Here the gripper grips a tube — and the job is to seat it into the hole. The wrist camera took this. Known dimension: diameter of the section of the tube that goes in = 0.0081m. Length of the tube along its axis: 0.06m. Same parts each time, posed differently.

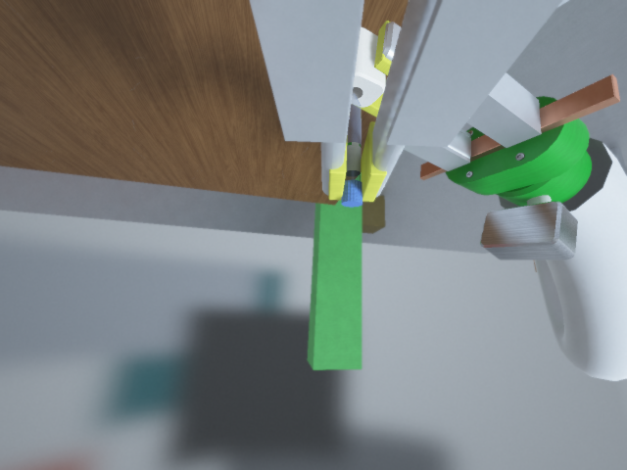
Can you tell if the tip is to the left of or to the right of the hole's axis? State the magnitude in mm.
0 mm

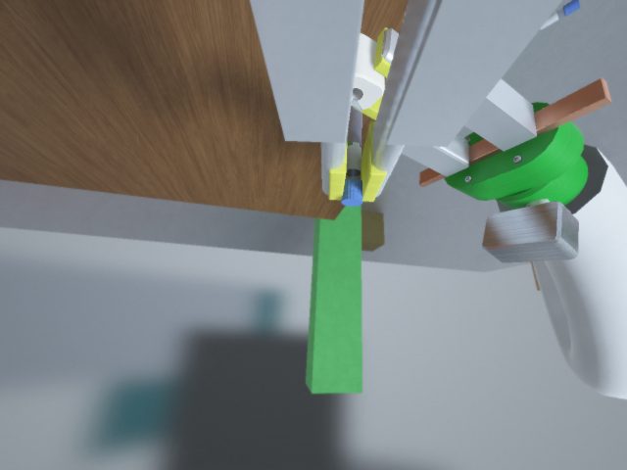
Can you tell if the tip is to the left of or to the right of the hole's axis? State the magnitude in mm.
0 mm
